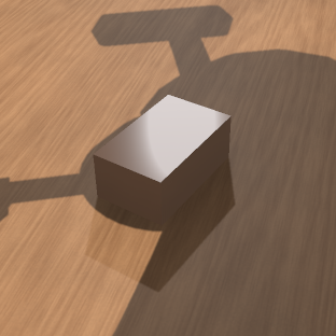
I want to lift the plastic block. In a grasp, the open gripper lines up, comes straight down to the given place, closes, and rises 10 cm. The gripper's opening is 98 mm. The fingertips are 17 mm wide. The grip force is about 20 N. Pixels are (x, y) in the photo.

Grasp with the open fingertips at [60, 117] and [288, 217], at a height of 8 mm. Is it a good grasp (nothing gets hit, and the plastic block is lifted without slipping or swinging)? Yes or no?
Yes
